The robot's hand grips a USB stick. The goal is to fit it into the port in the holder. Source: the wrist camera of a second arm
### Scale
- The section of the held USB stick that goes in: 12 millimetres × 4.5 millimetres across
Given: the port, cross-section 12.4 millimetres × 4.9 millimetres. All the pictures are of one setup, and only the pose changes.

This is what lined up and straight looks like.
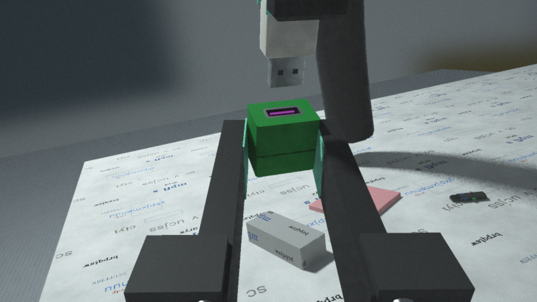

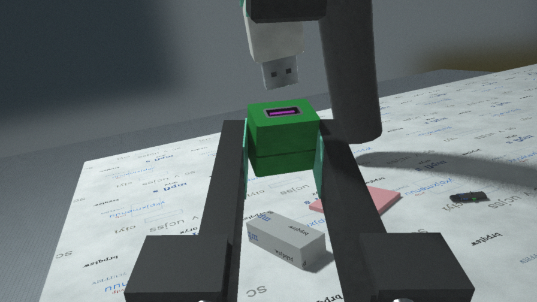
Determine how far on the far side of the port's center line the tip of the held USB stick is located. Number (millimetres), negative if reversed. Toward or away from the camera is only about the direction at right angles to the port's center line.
1
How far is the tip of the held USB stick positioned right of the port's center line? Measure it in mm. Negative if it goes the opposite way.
-1
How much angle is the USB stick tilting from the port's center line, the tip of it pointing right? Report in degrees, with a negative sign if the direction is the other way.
10
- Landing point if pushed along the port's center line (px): (279, 110)
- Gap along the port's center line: 11 mm

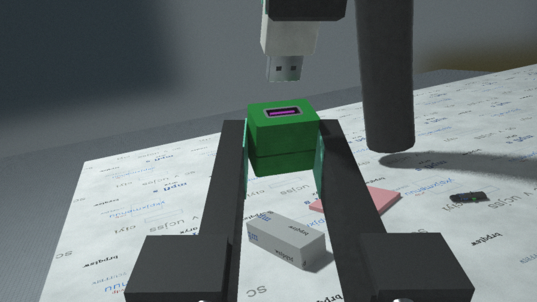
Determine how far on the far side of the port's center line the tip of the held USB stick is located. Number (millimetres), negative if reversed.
4
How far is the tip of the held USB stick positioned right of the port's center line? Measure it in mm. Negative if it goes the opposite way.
-1
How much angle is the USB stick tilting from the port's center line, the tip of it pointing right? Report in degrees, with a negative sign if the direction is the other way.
-3
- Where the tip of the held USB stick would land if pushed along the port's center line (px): (281, 106)
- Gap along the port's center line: 12 mm

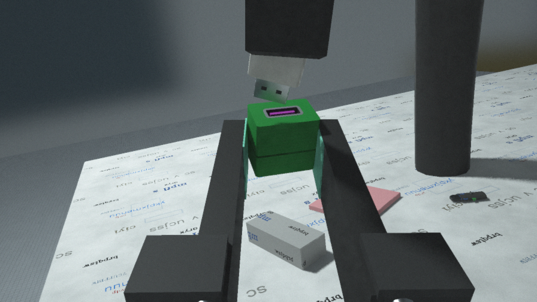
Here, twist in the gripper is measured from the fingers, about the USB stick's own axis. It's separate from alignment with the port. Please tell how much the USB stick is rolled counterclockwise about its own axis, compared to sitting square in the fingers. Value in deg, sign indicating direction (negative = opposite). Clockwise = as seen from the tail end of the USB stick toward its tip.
-4
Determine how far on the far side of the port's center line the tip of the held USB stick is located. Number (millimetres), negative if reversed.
-1
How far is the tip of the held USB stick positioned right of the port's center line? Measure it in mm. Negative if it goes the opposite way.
-5
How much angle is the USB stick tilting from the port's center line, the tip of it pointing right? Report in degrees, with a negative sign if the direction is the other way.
-7
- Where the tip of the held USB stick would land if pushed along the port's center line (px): (269, 113)
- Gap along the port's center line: 7 mm
